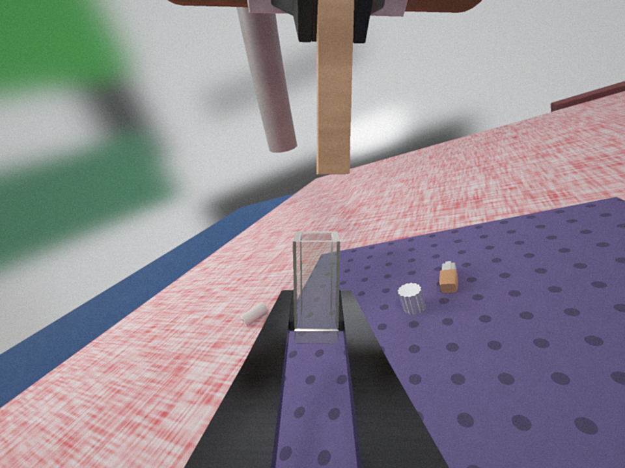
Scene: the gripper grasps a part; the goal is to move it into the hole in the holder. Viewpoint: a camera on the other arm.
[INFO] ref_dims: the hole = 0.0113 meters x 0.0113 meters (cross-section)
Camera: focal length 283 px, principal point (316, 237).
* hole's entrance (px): (316, 236)
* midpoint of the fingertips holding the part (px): (334, 7)
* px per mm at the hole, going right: 2.8
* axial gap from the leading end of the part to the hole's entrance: 22 mm
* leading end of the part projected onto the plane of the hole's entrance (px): (331, 236)
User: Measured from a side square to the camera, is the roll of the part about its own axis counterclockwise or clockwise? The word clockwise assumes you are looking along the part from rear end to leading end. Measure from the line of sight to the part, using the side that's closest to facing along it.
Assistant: counterclockwise
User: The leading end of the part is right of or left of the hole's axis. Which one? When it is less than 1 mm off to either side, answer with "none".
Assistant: right
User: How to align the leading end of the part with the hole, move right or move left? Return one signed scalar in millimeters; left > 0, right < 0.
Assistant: +5
